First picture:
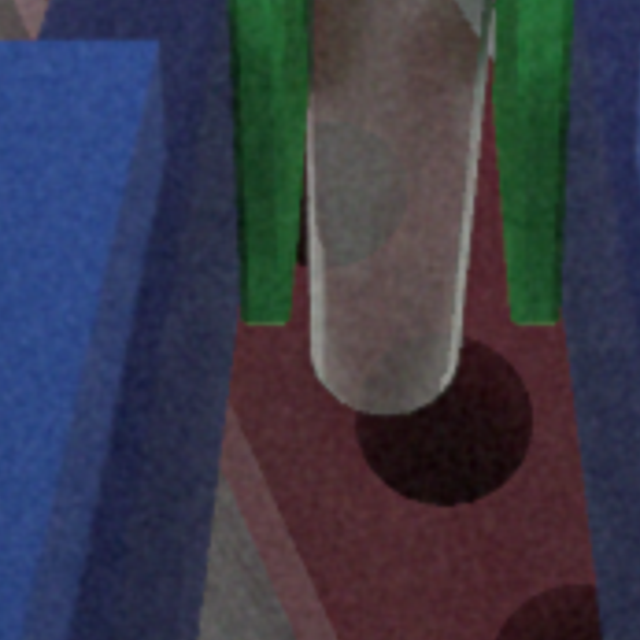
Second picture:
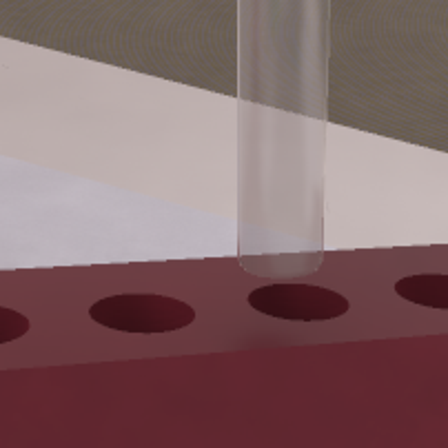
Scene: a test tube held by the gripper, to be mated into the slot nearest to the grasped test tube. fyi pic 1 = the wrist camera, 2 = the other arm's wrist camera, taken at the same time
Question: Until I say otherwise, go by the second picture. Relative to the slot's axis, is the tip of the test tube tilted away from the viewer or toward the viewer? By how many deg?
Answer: Toward, 2°
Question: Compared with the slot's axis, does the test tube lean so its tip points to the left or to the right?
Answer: Right
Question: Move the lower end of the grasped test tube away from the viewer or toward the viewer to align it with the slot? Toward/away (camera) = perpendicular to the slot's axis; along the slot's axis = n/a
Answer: Away
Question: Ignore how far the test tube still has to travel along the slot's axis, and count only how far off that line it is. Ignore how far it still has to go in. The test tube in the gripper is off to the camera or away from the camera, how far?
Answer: To the camera, 4.0 mm.
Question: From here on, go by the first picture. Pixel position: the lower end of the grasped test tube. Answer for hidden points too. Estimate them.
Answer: [384, 352]
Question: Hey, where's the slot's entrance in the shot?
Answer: [443, 417]
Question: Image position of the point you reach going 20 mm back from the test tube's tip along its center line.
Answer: [390, 197]
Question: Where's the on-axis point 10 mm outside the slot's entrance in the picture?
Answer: [446, 357]
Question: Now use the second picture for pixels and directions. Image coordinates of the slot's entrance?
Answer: [298, 301]
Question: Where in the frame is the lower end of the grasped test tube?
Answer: [280, 266]
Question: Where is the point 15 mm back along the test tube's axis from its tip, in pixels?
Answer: [281, 140]
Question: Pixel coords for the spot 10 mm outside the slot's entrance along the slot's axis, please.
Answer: [304, 224]
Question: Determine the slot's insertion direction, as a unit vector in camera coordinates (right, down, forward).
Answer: [-0.07, 0.87, 0.50]
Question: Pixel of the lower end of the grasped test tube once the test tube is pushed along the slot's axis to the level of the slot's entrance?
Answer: [276, 311]
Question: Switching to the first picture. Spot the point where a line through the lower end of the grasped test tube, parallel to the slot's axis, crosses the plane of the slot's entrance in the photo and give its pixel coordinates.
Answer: [385, 387]
